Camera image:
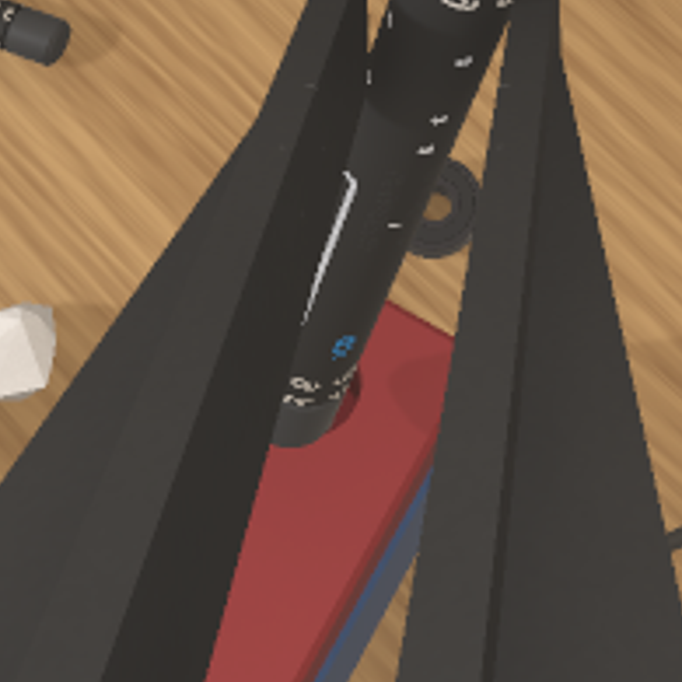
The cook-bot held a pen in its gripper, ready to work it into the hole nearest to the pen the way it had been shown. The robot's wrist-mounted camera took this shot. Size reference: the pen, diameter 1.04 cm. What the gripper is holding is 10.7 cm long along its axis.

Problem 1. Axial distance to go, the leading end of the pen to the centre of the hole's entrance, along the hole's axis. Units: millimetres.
Hard to tell when looking along the axis: probably 0 to 21 mm. A look from the side would help.
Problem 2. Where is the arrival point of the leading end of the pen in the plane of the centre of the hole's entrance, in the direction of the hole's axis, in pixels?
(290, 420)
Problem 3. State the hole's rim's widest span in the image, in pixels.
109
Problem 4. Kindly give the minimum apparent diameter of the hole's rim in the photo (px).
100
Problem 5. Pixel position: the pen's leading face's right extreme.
(325, 413)
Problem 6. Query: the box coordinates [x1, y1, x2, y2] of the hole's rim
[258, 332, 361, 437]
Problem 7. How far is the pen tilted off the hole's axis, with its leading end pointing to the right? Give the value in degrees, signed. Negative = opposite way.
-11
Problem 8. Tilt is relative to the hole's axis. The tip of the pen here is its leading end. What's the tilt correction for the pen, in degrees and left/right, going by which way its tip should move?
11° right
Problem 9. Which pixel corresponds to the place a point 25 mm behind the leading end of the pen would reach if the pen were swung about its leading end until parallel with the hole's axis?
(281, 362)
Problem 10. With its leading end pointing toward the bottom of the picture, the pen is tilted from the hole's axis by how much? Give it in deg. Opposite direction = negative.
17
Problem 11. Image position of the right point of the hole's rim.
(361, 385)
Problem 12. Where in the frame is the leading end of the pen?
(289, 408)
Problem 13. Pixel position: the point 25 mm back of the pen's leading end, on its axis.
(334, 294)
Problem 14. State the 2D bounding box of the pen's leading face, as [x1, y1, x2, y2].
[252, 374, 325, 443]
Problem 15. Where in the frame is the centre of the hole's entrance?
(310, 384)
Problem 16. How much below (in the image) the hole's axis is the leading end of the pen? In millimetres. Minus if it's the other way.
4.2
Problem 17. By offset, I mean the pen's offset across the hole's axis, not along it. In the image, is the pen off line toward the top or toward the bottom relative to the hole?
Toward the bottom
